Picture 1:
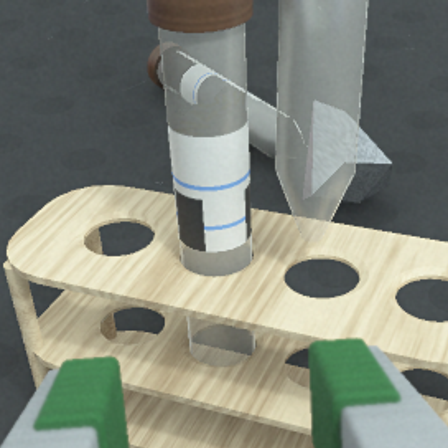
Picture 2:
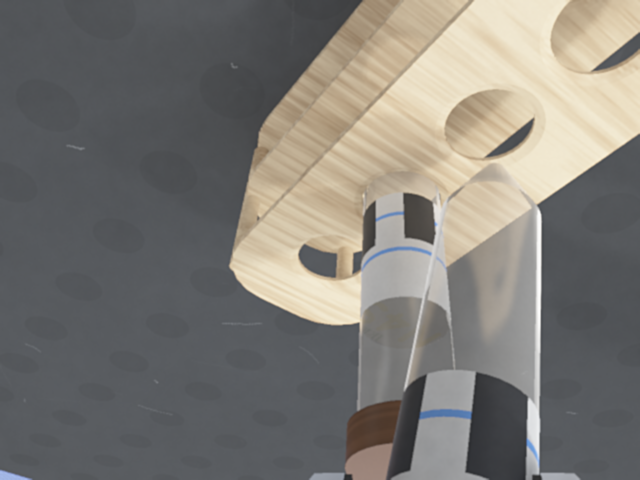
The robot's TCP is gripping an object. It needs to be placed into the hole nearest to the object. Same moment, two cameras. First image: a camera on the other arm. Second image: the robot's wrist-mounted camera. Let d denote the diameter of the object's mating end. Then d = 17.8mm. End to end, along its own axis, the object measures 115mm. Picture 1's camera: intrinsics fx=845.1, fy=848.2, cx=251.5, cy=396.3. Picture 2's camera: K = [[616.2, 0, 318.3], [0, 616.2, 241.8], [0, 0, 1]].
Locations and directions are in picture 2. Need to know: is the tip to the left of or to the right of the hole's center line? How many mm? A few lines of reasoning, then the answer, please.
Tip at (494, 171), hole at (489, 129)
Gap along the axis ≈ 10.0 mm
Pushed straight in, it lands at (488, 140)
Its miss has a component of 2.7 px to the left
Scale that way ≈ 4.99 px/mm
Offset = 2.7 / 4.99 = 0.5 mm
Final answer: Left, 0.5 mm
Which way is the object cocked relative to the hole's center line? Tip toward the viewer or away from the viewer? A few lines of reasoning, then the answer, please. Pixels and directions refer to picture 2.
If it were straight, the object would be seen about 42° from end-on
It's seen about 34° from end-on
Its back end leans 42 - 34 = 8° toward the viewer, so its tip points away from the viewer
Final answer: Away
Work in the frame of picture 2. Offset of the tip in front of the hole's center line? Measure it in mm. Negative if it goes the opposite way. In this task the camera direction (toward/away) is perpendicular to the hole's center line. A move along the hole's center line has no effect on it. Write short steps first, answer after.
Picture 2: tip at (494, 171), hole at (489, 129)
Picture 1: tip at (311, 239), hole at (321, 272)
Let g be the gap along the axis, d the offset away from picture 2's camera, and s the offset to the right in picture 2
s ≈ -0.5 mm
In picture 2 it looks 8.4 mm out along the axis: 0.62 g + 0.78 d = 8.4
In picture 1 it looks 7.5 mm out along the axis: 0.83 g - 0.35 d - 0.44 s = 7.5
Solving: g = 10.0 mm, d = 2.8 mm
Final answer: -2.8
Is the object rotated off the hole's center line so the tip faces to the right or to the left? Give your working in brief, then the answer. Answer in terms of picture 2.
Tip at (494, 171)
50 mm back along its center line: (472, 370)
If it were straight, that would be at (536, 398)
The difference has a component of 56.0 px to the left
At about 7.18 px/mm, that's 56.0 / 7.18 = 7.8 mm
Its back end leans asin(7.8 / 50) = 9° that way, so its tip points to the right
Final answer: Right
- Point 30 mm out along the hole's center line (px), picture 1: (325, 155)
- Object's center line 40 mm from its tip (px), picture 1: (321, 53)
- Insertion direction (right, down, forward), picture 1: [0.03, 0.74, 0.67]
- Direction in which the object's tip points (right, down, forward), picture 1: [-0.01, 0.87, 0.50]
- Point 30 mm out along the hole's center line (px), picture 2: (509, 234)
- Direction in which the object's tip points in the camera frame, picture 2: [0.27, -0.65, 0.72]
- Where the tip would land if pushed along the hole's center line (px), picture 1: (311, 275)
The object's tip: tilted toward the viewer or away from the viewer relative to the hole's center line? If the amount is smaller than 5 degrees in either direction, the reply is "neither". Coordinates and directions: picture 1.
Toward
